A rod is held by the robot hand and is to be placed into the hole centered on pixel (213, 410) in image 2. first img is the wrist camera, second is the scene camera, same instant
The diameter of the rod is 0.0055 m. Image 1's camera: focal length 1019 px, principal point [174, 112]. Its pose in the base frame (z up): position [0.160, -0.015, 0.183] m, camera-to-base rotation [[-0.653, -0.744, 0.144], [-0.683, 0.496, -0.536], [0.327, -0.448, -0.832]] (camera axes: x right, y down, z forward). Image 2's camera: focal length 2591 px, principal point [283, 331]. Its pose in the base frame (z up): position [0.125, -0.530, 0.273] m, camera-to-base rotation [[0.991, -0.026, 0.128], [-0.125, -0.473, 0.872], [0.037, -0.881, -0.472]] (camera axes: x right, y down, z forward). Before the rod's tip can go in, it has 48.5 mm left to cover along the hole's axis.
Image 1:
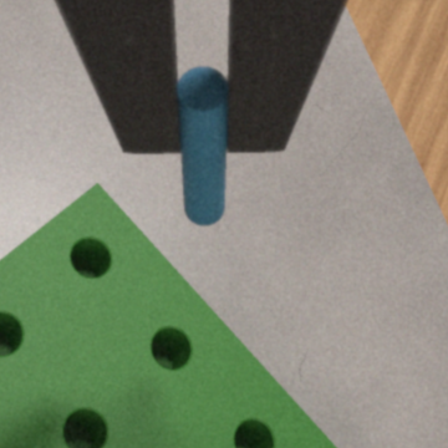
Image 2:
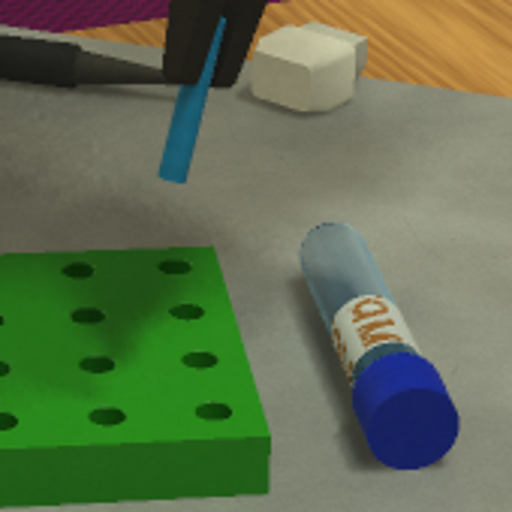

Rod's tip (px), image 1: [204, 207]
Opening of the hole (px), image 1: [91, 257]
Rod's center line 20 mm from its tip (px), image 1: [203, 139]
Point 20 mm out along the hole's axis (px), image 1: [123, 216]
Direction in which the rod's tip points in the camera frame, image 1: [0.03, 0.47, 0.88]
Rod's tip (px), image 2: [171, 179]
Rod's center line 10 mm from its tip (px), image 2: [184, 129]
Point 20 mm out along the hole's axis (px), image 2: [216, 321]
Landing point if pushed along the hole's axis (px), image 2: [167, 401]
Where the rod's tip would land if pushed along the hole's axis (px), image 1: [106, 310]

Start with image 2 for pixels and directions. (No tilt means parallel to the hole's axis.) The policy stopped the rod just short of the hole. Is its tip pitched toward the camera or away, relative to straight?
Its tip is pitched toward the camera.

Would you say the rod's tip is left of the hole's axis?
Yes

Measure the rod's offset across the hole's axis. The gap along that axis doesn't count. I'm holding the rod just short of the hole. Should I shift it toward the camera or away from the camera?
I should shift it toward the camera.

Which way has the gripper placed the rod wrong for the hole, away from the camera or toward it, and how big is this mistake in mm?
Away from the camera, 3 mm.

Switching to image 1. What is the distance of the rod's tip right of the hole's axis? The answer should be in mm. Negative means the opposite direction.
3
